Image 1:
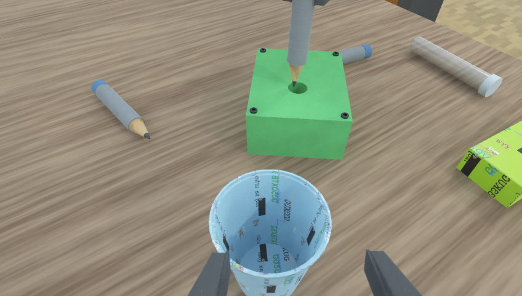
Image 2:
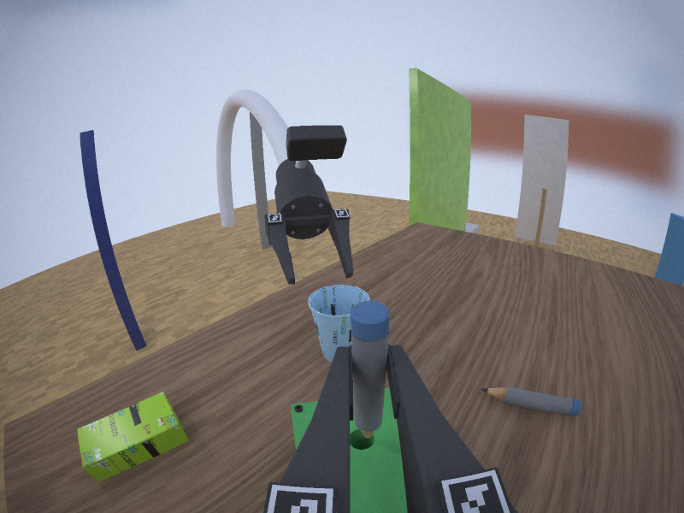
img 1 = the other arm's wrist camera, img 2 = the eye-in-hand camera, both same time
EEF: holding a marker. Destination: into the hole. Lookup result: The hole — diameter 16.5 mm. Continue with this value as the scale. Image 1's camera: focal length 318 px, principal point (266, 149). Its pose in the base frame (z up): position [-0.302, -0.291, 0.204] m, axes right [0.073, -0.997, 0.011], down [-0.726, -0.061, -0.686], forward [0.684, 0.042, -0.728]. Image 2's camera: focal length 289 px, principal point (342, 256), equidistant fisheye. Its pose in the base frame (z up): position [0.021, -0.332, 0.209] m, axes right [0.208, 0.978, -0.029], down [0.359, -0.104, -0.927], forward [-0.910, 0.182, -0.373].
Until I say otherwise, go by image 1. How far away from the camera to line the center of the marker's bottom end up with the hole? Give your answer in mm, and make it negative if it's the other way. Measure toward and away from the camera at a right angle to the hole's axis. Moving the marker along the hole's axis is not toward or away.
-1
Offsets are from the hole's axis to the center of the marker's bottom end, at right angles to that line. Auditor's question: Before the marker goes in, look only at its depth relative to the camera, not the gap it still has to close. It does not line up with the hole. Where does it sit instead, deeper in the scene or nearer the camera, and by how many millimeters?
Deeper in the scene, 1 mm
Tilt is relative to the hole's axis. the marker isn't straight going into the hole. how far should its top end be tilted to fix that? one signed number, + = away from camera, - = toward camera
-2°
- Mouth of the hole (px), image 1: (297, 87)
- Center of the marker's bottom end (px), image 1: (293, 85)
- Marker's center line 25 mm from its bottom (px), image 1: (296, 59)
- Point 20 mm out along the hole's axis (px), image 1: (299, 67)
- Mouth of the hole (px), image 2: (361, 439)
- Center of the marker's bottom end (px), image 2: (367, 439)
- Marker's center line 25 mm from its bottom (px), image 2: (368, 418)
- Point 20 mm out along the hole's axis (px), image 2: (362, 421)
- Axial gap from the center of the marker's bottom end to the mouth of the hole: 1 mm
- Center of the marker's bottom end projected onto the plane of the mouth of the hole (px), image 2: (367, 439)
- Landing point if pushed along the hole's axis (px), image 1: (293, 86)
